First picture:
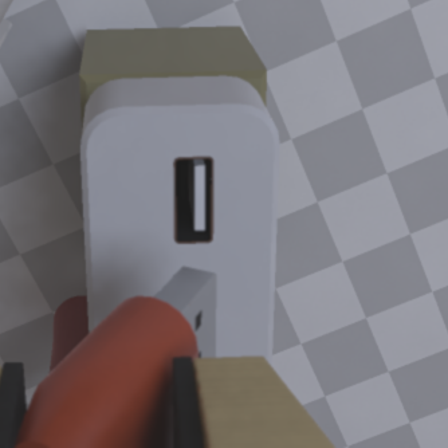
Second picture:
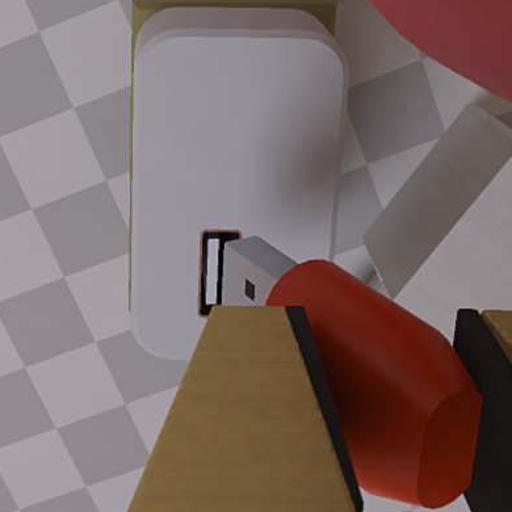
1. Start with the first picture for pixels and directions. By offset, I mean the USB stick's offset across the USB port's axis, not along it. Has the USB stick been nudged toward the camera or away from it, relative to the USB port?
Away from it

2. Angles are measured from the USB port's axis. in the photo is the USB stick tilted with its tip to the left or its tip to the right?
right

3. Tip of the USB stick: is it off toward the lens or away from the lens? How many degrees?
Away from the lens, 6°

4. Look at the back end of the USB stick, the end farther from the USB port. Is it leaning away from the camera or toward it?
Toward it

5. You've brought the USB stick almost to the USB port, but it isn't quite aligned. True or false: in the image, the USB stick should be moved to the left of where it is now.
False
